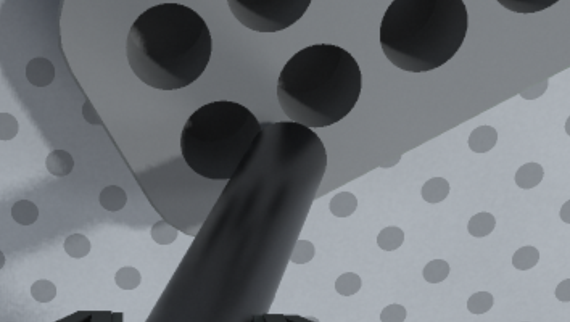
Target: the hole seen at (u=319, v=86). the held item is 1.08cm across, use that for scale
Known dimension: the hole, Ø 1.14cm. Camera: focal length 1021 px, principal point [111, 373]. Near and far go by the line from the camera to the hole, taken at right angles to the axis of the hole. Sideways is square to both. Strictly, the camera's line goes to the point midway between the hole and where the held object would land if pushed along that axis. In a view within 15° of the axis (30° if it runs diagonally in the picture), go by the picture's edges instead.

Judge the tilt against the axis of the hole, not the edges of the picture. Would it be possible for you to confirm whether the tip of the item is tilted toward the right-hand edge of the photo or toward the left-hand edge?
It is tilted toward the right-hand edge.

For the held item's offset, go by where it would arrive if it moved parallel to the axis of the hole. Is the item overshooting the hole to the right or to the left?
left

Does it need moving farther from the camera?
No.

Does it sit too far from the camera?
Yes.

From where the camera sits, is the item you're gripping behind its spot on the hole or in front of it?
Behind
